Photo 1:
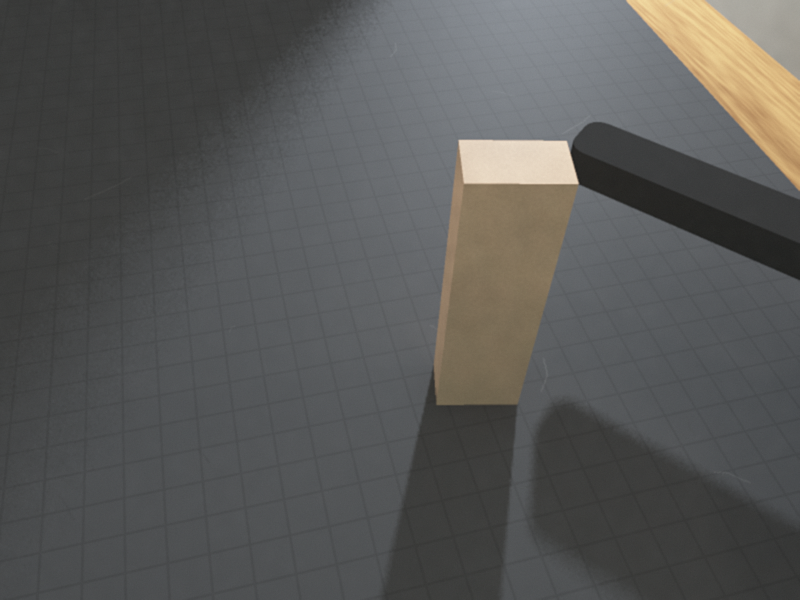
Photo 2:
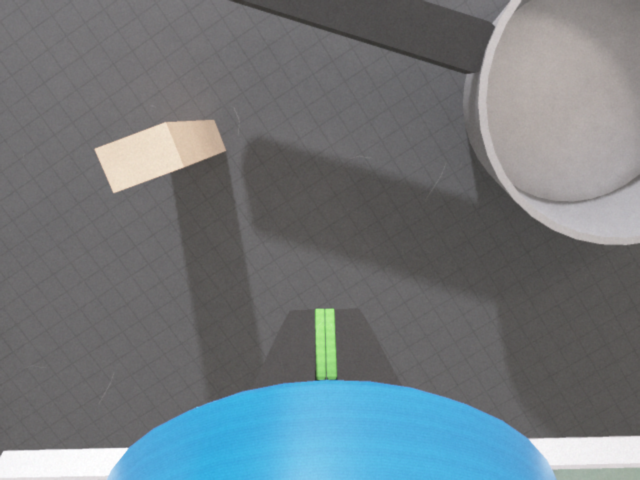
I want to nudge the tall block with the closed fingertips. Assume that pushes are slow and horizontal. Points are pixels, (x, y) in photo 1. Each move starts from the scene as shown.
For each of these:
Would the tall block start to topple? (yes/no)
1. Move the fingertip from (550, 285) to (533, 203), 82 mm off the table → yes
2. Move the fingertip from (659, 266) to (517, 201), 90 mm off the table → yes
